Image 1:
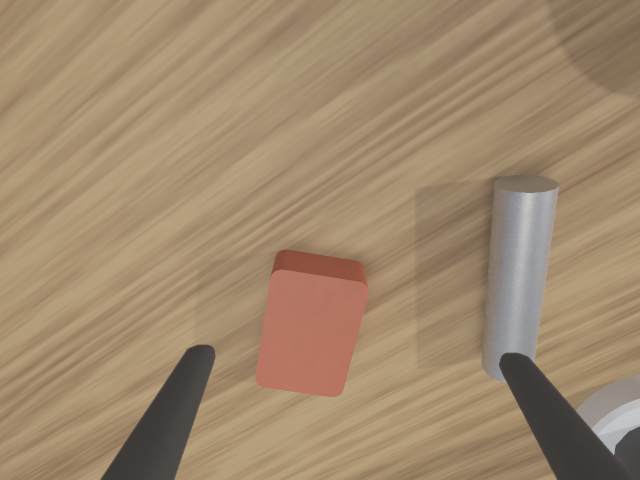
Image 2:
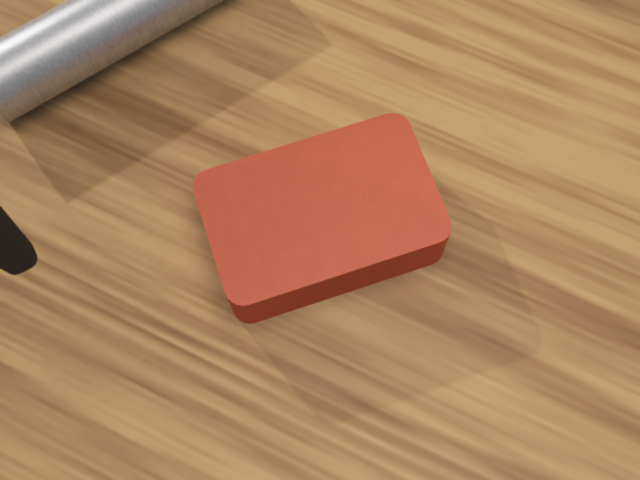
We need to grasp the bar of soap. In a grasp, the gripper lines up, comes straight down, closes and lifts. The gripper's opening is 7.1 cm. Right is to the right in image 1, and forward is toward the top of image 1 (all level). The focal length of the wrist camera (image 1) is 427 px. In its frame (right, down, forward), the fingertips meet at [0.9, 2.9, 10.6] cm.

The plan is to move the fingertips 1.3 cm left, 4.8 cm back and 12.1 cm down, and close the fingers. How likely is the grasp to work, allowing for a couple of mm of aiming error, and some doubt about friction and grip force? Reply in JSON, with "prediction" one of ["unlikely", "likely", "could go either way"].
{"prediction": "likely"}

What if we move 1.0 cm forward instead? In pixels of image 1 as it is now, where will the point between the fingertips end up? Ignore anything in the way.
[358, 323]

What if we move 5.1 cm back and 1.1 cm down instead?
[349, 460]
